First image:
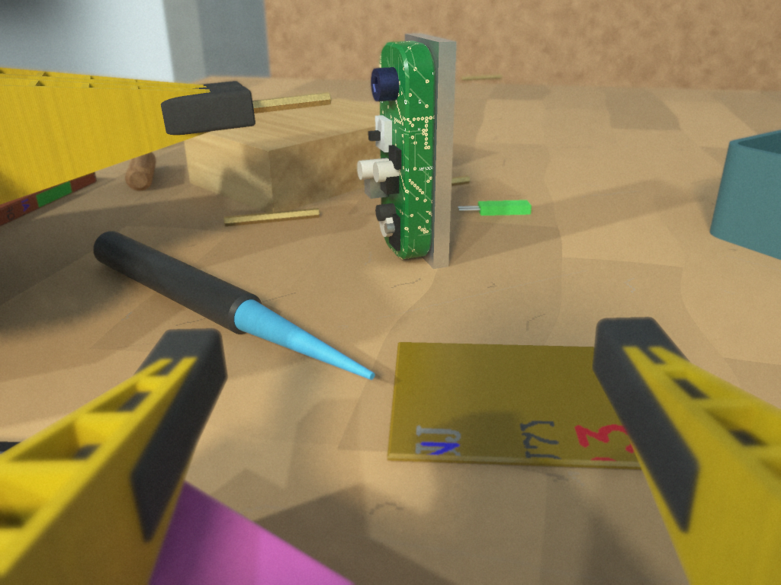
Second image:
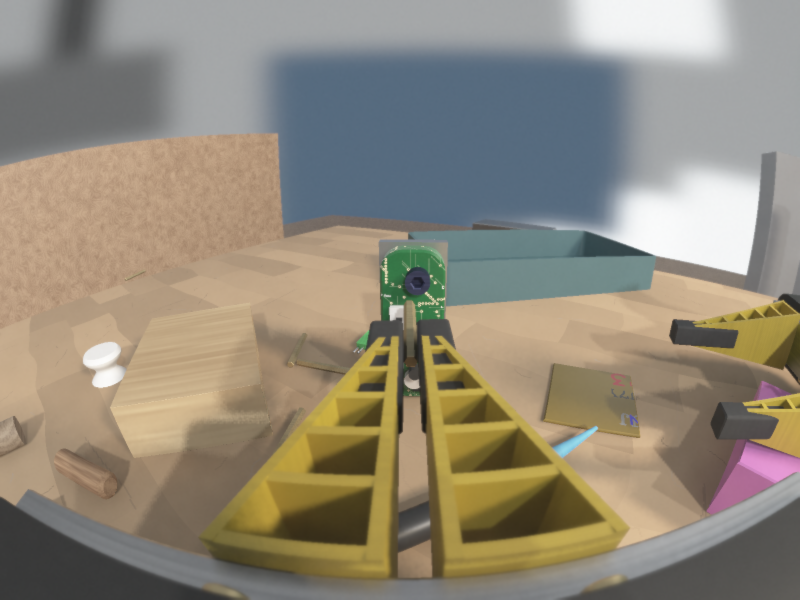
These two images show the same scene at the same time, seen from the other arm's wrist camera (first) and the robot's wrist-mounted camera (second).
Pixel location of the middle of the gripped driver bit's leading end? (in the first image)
(329, 98)
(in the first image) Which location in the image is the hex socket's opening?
(375, 85)
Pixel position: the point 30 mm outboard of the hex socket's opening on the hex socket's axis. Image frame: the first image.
(265, 91)
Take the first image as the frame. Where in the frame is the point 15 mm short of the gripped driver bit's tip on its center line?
(275, 104)
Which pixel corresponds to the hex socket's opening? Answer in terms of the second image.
(417, 283)
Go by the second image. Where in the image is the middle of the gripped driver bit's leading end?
(409, 304)
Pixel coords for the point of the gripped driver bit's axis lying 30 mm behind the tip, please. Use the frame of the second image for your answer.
(410, 354)
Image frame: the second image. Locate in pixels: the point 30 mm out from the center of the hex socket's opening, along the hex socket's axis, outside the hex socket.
(416, 317)
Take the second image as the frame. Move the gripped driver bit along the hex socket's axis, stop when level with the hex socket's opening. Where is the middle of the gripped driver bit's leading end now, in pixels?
(410, 291)
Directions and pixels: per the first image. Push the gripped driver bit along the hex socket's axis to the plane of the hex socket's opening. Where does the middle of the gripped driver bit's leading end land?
(373, 95)
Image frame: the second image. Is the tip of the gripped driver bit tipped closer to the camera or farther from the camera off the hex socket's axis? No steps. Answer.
Closer
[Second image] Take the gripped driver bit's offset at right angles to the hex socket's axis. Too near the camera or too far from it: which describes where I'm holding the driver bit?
Too far from it.
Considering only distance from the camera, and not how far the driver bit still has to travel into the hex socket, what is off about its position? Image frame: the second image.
It is too far from the camera
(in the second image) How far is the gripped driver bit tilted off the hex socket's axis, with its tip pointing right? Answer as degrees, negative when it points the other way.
-3
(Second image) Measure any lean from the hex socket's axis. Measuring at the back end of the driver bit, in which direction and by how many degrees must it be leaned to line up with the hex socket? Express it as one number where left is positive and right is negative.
+3°
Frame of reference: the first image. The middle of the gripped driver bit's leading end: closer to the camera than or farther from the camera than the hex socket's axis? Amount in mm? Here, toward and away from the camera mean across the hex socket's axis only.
Farther, 3 mm
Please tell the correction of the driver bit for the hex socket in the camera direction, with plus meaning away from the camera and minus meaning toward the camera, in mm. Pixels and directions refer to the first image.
-3 mm
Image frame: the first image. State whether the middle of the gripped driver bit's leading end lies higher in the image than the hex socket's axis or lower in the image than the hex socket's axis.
Lower
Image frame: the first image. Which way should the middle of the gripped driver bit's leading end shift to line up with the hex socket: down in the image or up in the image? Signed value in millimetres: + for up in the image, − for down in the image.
3
